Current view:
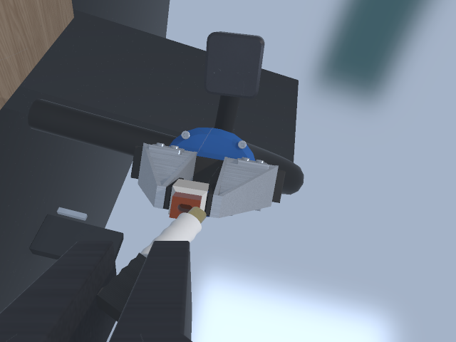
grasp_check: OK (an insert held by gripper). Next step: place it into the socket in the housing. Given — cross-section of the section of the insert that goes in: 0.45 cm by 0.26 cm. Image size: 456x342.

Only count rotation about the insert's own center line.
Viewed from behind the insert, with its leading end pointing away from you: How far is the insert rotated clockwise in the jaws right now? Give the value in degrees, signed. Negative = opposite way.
+31

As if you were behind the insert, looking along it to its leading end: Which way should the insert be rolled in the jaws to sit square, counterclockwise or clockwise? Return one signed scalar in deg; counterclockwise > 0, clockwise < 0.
+31

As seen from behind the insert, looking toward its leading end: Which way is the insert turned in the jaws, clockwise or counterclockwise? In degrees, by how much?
31° clockwise

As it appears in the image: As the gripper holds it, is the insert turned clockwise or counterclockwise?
Clockwise
